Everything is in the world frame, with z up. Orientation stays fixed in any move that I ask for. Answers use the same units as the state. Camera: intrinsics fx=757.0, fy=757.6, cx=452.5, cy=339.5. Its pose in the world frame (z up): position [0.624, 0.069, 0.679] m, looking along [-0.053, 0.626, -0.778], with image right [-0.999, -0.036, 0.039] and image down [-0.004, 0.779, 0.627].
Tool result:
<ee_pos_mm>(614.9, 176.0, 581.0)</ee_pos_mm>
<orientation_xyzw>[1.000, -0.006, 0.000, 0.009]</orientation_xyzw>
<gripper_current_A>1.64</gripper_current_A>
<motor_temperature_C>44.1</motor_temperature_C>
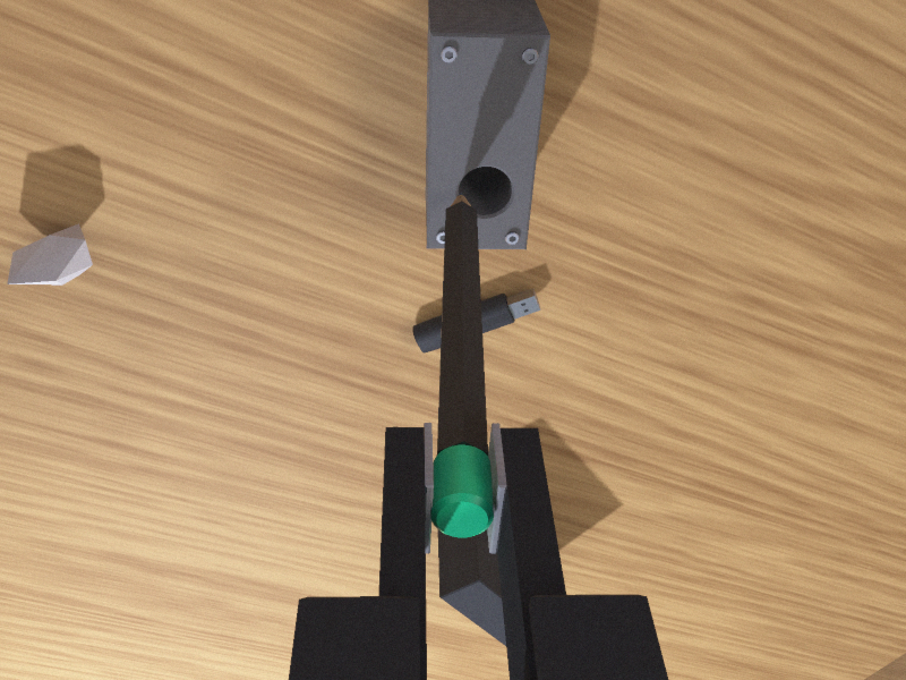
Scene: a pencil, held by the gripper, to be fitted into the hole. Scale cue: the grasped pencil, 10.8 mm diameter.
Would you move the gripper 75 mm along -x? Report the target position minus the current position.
(-75.0, 0.0, 0.0)
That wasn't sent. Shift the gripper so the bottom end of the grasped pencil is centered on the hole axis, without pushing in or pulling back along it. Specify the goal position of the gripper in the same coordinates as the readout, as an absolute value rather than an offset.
(606.8, 175.9, 581.0)
